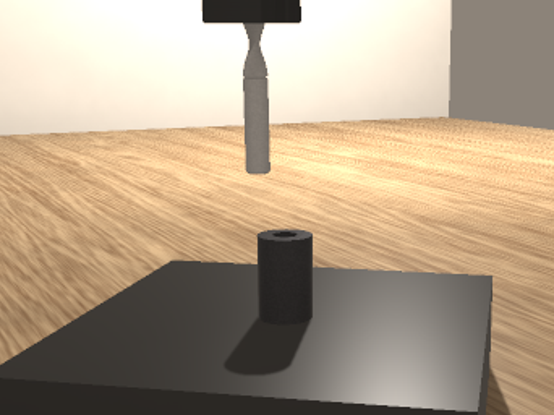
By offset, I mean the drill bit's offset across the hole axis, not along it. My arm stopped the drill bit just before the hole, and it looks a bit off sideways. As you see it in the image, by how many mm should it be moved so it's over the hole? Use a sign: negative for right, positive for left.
-8.0 mm
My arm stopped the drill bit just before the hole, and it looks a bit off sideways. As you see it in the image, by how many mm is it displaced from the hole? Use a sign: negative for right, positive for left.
+8.0 mm
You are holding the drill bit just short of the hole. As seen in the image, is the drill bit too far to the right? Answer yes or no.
No
